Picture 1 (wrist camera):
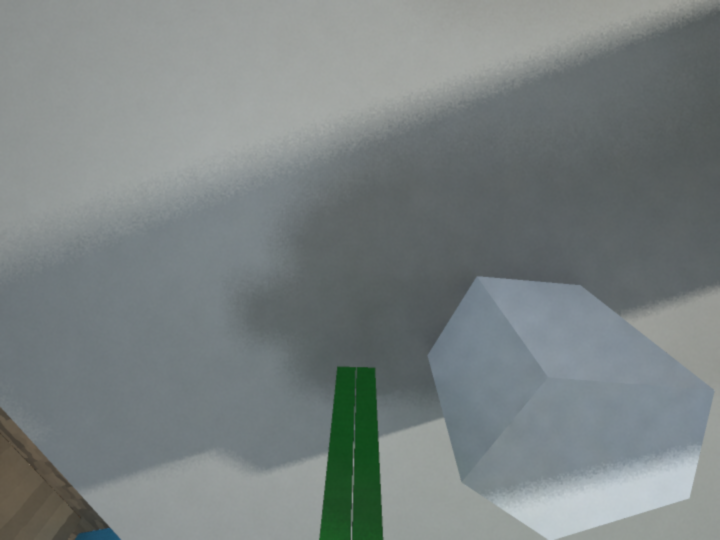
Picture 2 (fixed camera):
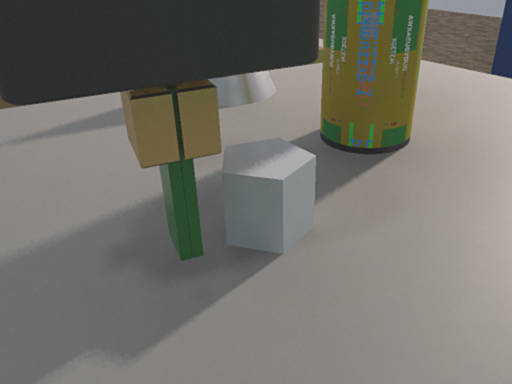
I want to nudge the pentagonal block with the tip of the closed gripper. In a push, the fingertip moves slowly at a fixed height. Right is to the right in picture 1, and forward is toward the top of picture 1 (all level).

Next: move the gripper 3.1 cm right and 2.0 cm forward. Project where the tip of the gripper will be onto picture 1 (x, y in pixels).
[470, 341]

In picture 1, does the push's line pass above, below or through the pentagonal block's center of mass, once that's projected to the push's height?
Above it

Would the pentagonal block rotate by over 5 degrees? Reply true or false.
true
